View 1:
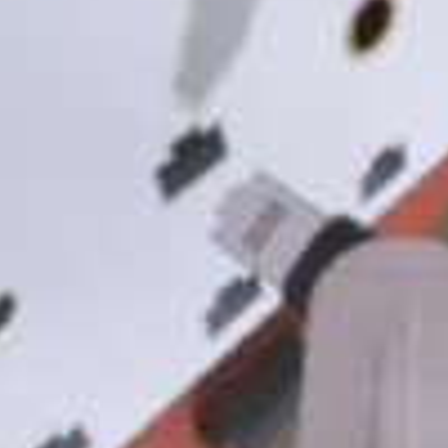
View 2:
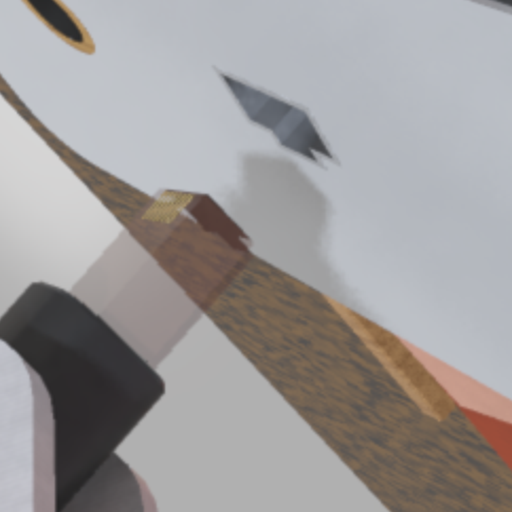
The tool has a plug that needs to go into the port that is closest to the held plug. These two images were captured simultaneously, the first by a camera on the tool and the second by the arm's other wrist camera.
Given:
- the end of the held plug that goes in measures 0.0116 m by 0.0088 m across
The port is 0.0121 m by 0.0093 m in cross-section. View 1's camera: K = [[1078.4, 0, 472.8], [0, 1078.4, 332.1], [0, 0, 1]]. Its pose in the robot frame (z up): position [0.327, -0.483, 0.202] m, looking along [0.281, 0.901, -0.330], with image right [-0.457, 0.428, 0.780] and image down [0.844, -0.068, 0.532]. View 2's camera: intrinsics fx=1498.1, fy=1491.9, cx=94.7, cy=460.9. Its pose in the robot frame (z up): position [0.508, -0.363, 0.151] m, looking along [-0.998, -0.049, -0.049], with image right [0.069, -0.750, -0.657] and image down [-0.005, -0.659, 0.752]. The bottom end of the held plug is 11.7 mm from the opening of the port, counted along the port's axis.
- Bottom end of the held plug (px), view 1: (242, 210)
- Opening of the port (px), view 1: (192, 163)
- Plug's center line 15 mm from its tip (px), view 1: (322, 265)
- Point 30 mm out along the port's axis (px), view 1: (348, 271)
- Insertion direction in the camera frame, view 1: [-0.78, -0.53, 0.33]
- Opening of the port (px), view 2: (276, 115)
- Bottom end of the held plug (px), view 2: (206, 213)
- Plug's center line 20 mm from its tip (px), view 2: (66, 372)
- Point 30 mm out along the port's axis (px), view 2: (68, 351)
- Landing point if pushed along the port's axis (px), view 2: (288, 121)
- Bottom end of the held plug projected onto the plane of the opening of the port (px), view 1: (183, 169)

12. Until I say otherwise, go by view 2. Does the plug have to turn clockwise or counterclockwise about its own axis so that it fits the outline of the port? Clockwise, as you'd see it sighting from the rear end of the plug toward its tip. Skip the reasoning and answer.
Clockwise

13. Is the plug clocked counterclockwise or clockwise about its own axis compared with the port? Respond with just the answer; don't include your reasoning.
Counterclockwise

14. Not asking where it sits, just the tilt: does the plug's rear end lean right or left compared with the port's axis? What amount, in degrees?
0°

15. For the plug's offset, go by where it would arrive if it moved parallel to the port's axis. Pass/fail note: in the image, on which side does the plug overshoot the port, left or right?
Right

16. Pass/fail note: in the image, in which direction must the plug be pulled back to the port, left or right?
Left
